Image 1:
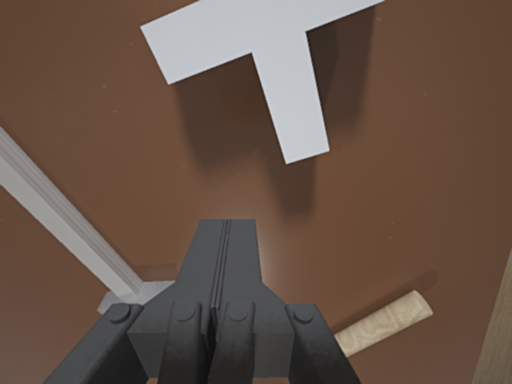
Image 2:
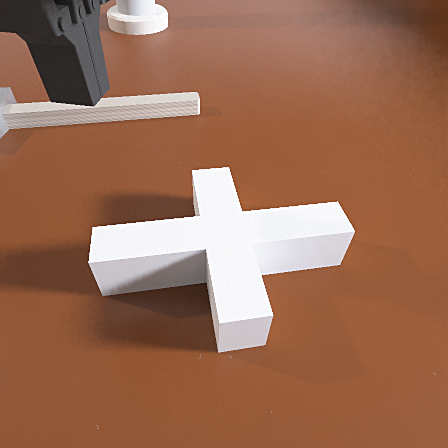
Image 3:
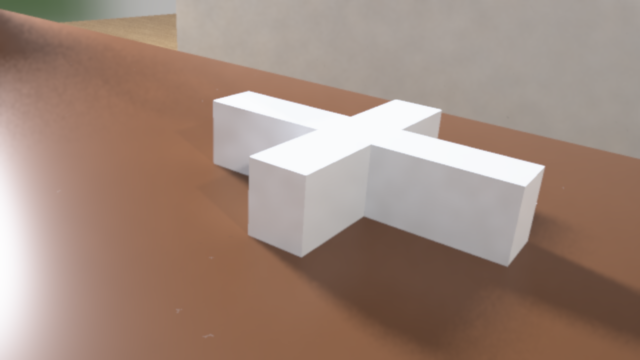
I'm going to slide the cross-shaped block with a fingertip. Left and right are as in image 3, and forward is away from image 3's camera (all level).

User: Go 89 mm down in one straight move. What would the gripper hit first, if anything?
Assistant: Nothing
